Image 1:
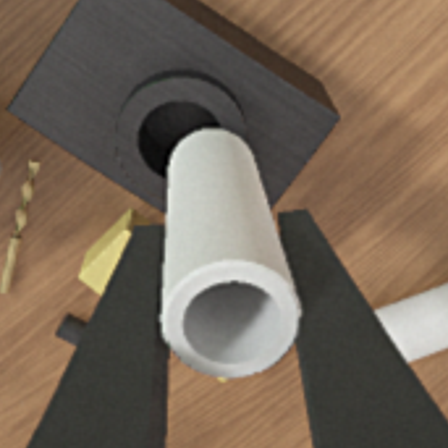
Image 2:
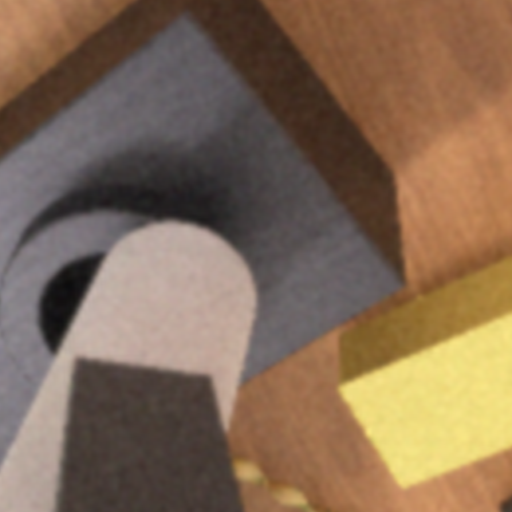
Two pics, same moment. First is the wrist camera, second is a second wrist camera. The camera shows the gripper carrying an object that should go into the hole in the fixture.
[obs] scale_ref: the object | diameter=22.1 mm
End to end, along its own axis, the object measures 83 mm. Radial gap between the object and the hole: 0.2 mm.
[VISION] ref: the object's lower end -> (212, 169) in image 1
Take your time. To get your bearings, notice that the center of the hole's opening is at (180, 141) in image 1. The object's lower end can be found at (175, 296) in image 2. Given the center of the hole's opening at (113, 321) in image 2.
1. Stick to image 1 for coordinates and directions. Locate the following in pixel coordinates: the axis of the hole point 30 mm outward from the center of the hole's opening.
(175, 185)

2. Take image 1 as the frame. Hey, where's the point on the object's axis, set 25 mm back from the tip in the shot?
(216, 202)

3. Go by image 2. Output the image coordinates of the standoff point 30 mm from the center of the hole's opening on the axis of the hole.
(78, 445)

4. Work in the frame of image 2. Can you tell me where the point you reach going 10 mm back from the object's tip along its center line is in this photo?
(163, 330)

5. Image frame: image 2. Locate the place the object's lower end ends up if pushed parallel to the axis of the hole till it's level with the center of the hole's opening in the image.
(177, 289)

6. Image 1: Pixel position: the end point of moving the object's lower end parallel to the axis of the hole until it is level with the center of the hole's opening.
(212, 166)

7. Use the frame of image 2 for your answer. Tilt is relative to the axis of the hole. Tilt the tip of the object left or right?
Left

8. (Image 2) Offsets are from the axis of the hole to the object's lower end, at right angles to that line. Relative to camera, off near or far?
Near

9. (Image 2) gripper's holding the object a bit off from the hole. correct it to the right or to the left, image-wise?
to the left

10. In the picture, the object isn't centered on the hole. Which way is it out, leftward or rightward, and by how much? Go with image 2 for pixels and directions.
Rightward, 7.6 mm

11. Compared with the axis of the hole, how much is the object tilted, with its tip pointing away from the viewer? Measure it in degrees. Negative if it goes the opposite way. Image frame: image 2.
2
